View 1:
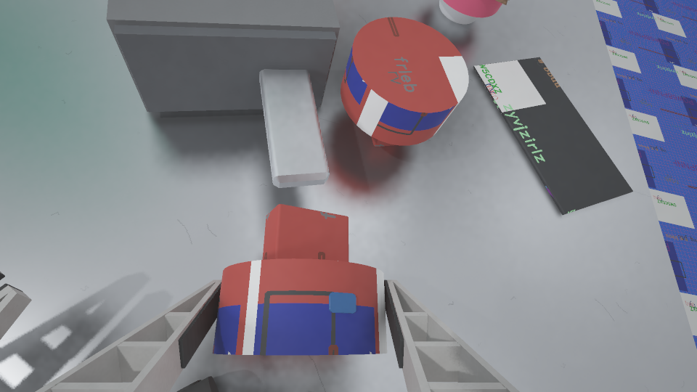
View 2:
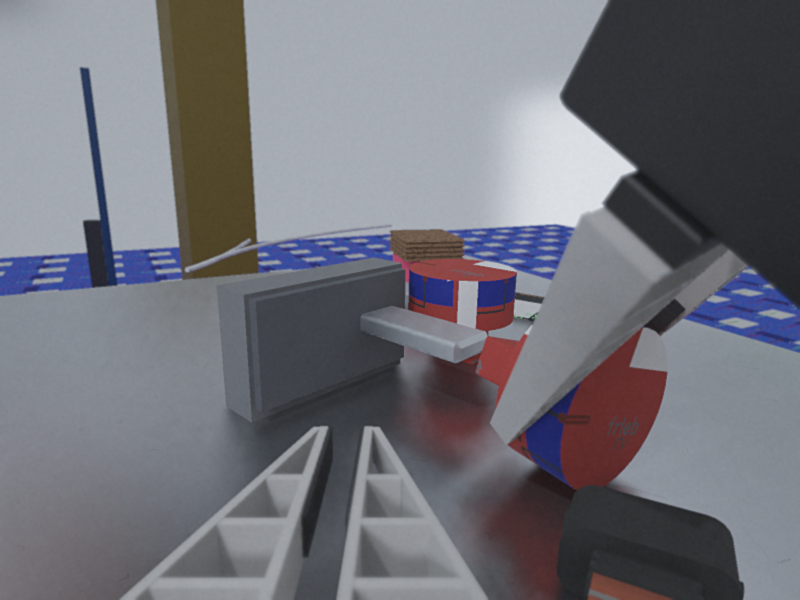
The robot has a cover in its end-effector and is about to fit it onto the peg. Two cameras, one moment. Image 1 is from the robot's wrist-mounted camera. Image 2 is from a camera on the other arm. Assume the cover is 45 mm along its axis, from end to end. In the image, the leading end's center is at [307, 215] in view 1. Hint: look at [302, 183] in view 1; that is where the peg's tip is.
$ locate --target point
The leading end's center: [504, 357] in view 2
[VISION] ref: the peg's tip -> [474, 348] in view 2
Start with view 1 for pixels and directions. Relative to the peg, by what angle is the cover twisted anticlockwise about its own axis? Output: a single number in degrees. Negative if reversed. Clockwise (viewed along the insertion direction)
-17.0
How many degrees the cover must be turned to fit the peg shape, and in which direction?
17.0° counterclockwise
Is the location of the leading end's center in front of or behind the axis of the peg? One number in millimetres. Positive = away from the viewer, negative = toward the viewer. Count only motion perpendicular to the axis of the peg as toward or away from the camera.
0
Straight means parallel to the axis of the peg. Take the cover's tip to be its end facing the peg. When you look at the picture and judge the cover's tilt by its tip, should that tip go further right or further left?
The tip should go further left.
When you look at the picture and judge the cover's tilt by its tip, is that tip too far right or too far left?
The tip is too far right.
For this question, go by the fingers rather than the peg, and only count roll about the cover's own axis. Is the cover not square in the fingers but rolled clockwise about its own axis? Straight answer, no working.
yes
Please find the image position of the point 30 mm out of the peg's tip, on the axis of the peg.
[315, 261]
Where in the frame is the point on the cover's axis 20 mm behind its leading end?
[305, 271]
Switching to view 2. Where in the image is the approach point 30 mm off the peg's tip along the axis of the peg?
[547, 370]
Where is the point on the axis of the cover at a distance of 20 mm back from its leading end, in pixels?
[549, 378]
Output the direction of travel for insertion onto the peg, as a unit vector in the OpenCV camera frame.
[-0.73, -0.19, 0.65]
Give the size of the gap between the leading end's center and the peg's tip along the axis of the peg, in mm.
13
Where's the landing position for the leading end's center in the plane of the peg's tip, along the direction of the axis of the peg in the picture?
[474, 348]
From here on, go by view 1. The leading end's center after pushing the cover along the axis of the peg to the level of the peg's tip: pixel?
[302, 183]
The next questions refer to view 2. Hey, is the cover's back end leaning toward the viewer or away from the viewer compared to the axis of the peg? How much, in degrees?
8.6° toward
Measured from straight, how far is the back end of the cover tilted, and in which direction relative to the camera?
8.6°, toward the camera
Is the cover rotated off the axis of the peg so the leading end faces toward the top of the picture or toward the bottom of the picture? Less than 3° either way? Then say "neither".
up
